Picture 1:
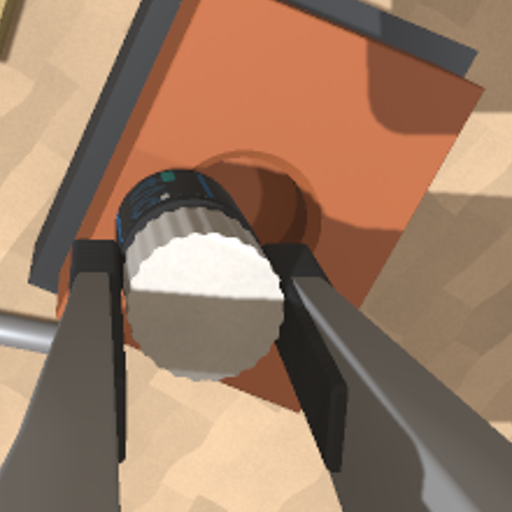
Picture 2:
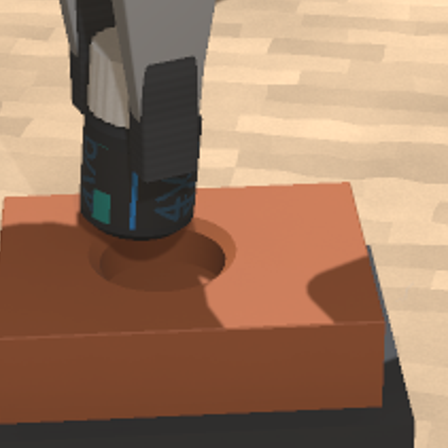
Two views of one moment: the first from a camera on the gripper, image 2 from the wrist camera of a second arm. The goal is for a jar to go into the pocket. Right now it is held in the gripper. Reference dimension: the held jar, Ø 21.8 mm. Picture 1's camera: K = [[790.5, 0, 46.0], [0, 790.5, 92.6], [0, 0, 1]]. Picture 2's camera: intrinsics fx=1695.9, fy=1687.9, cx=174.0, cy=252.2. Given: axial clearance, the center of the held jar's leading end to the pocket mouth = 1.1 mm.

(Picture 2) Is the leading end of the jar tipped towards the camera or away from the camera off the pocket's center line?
Towards
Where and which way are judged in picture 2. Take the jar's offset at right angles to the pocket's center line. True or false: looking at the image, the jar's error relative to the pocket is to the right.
False
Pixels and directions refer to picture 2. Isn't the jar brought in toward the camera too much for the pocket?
No
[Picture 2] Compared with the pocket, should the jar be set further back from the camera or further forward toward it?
Further forward
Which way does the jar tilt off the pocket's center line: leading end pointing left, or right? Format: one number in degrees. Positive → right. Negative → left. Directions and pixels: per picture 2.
-6
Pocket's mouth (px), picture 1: x=242, y=224
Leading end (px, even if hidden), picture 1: x=176, y=226
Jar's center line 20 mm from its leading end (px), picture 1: x=190, y=266
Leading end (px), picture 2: x=136, y=217
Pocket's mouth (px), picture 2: x=162, y=251
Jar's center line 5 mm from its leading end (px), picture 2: x=137, y=194
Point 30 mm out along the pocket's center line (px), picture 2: x=156, y=107
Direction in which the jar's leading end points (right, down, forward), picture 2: [-0.07, 0.87, 0.49]
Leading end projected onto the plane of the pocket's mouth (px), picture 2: x=136, y=223
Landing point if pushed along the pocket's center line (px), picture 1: x=175, y=224
